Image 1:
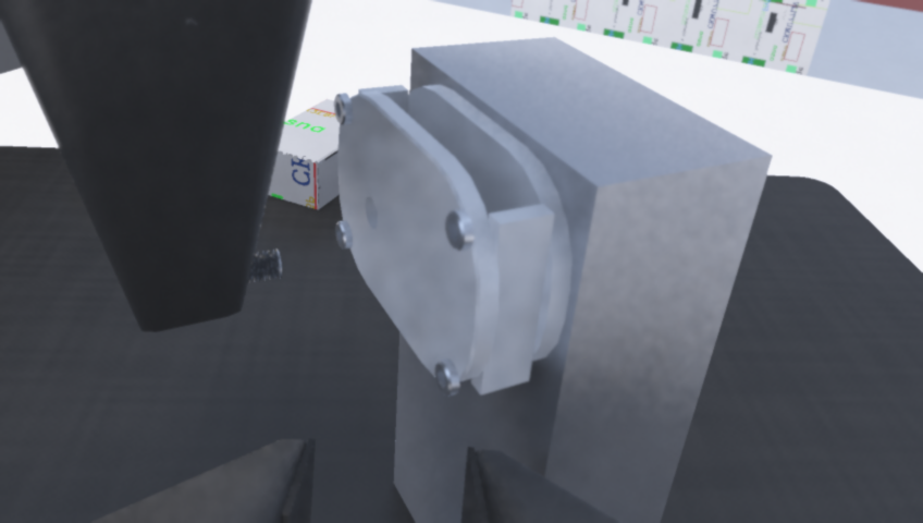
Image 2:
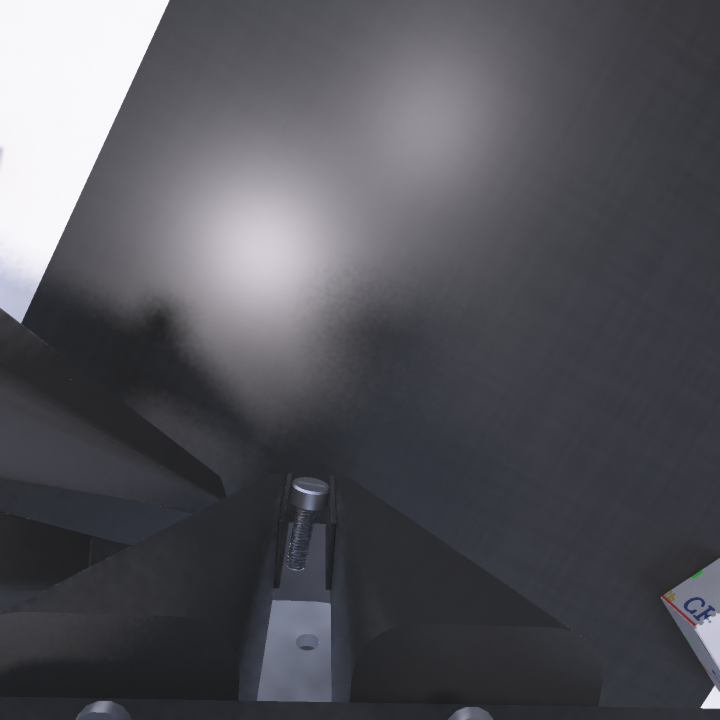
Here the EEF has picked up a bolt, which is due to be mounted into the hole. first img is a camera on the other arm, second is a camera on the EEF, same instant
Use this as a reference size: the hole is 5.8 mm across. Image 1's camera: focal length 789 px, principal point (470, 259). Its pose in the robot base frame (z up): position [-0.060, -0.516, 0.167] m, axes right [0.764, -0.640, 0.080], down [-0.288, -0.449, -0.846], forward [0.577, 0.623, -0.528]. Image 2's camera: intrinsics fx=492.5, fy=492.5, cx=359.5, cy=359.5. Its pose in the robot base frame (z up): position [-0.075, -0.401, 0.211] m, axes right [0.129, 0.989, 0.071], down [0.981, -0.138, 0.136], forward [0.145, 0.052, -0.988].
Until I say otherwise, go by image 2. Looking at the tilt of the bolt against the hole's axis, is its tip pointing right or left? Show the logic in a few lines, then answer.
Tip at (295, 565)
20 mm back along its center line: (310, 489)
If it were straight, that would be at (301, 488)
The difference has a component of 9.6 px right
At about 4.15 px/mm, that's 9.6 / 4.15 = 2.3 mm
Its back end leans asin(2.3 / 20) = 7° that way, so its tip points left
So: Left

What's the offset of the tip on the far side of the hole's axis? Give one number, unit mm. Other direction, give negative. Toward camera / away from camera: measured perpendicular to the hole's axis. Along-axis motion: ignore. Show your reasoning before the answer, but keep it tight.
Image 2: tip at (295, 565), hole at (307, 641)
Image 1: tip at (279, 263), hole at (371, 212)
Let g be the gap along the axis, d the offset away from image 2's camera, and s the offset to the right in image 2
s ≈ -4.3 mm
In image 2 it looks 16.3 mm out along the axis: 0.79 g + 0.61 d + 0.01 s = 16.3
In image 1 it looks 5.6 mm across the axis (down is positive): 0.86 d - 0.51 s = 5.6
Solving: g = 17.6 mm, d = 4.0 mm
So: +4.0
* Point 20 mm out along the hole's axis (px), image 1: (255, 232)
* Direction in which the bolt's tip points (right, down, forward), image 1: [0.93, -0.13, 0.34]
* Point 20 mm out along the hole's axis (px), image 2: (313, 565)
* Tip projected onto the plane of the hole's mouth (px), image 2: (290, 630)
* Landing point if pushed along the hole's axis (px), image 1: (380, 244)
